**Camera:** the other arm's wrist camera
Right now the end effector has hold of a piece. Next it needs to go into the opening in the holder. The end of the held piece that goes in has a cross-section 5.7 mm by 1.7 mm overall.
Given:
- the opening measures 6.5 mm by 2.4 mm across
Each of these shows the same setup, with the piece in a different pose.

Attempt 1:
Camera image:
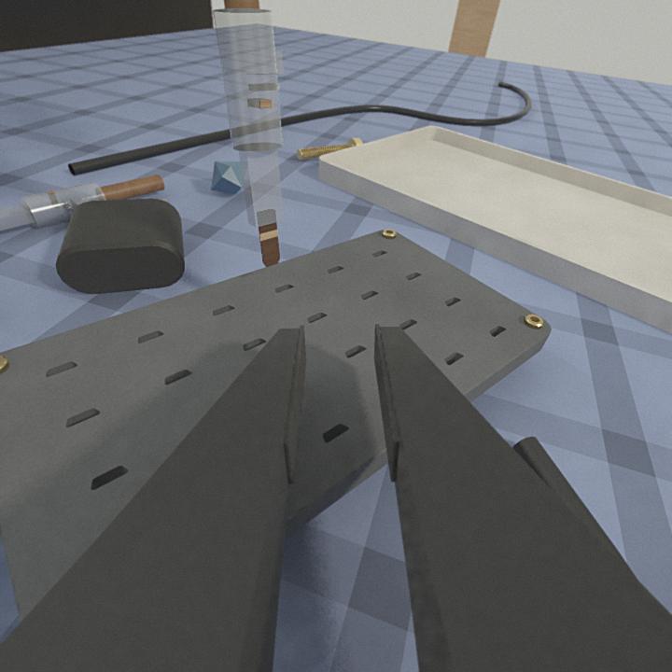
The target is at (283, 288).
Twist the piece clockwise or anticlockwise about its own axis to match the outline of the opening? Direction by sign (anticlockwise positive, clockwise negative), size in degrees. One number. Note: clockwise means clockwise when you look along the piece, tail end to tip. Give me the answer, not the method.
0

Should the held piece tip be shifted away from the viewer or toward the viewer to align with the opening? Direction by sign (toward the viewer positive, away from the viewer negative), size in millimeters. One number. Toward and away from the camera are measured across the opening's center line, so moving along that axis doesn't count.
1
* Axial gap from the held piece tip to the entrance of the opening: 7 mm

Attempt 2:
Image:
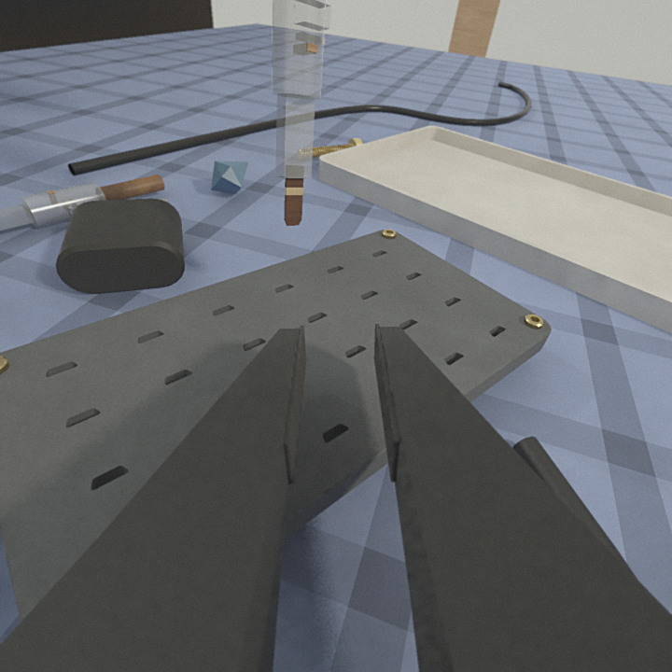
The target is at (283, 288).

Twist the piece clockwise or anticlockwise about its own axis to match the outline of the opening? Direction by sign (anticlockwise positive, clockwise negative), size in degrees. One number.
1

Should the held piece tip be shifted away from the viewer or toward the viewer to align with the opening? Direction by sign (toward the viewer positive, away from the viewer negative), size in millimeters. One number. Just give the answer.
5
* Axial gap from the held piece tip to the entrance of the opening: 19 mm

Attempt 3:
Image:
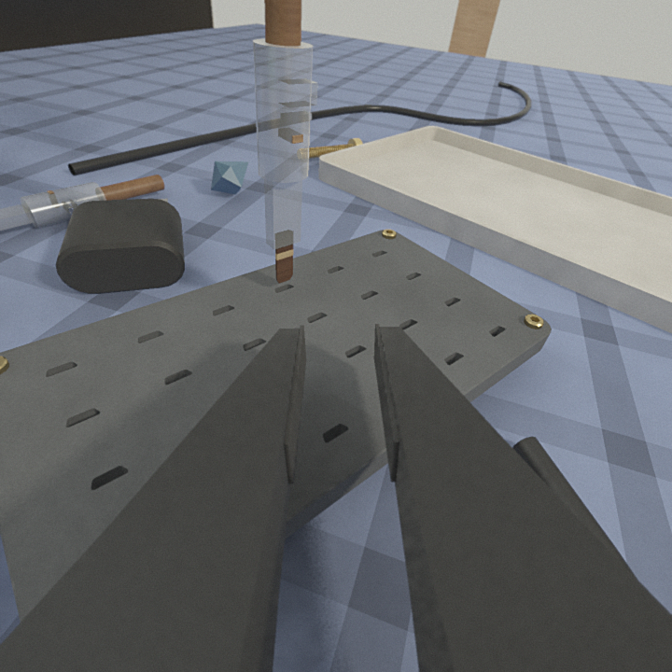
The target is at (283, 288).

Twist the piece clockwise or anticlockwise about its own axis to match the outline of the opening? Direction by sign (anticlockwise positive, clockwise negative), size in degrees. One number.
0

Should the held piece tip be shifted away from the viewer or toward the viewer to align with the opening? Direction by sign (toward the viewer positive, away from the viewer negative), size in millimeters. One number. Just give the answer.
0
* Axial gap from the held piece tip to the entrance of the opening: 3 mm

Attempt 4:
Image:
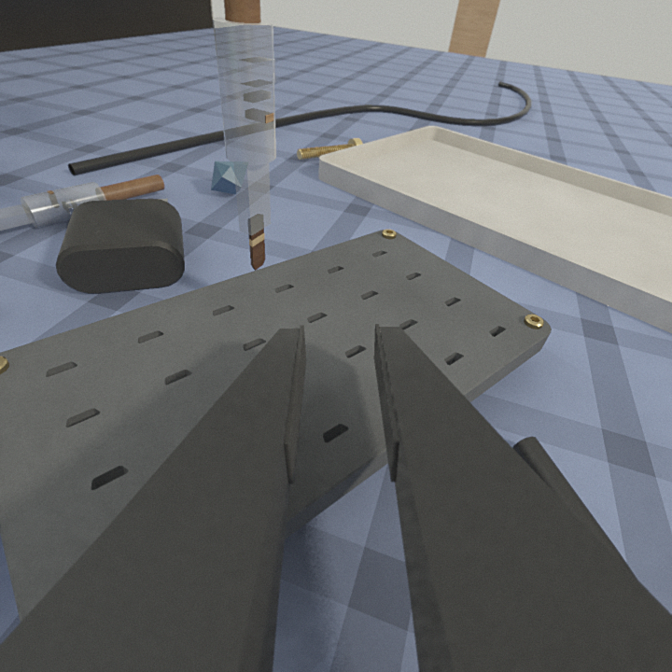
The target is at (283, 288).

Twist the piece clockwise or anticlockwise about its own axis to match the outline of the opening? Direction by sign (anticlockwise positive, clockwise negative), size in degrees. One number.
-22

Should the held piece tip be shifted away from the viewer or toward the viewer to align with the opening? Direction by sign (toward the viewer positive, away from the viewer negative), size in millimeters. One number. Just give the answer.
3
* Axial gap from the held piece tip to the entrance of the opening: 6 mm

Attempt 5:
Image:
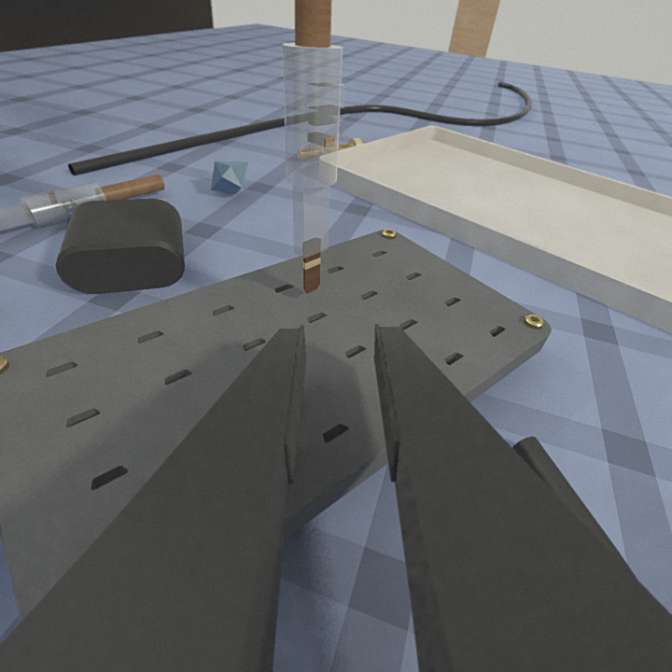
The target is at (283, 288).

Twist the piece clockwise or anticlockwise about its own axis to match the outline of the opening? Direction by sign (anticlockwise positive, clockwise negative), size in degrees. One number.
-5

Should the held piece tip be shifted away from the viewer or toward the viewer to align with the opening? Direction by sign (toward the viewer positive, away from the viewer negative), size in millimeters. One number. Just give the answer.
-5
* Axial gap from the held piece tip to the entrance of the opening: 3 mm

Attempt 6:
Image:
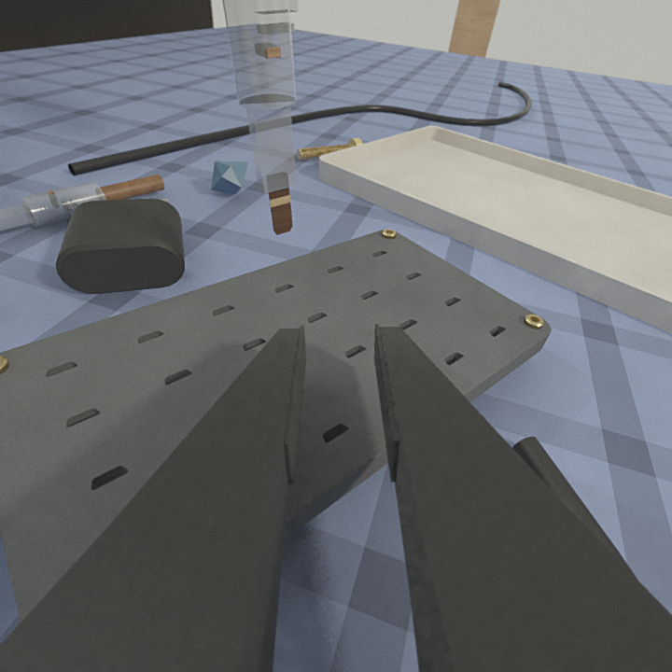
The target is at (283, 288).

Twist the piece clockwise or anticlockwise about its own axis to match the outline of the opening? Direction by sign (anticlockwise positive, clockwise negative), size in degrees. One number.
8

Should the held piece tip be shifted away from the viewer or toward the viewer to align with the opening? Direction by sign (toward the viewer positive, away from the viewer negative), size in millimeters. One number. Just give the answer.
-1
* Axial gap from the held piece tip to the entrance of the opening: 19 mm

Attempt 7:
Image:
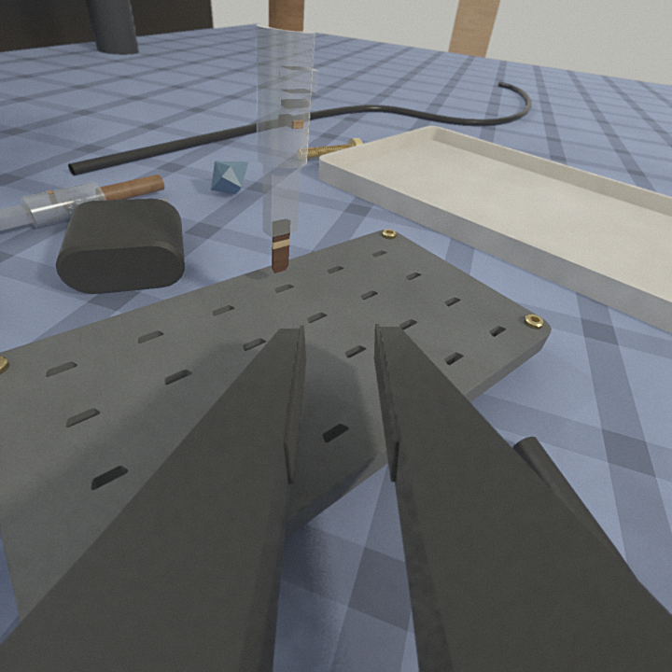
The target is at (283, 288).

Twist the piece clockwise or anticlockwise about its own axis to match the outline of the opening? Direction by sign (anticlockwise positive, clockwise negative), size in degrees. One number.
-1

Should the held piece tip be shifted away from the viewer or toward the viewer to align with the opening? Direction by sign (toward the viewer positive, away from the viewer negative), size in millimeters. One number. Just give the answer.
2
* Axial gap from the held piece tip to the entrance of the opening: 5 mm

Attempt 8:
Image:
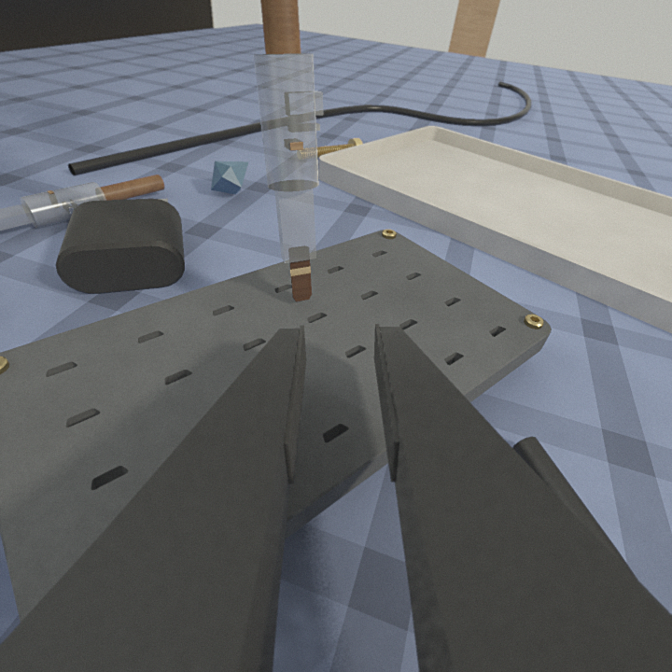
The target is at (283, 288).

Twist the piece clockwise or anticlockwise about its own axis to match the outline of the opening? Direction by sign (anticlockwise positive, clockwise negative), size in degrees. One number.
19

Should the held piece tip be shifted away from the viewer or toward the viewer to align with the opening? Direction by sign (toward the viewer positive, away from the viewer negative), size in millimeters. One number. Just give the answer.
-8
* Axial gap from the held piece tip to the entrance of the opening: 2 mm
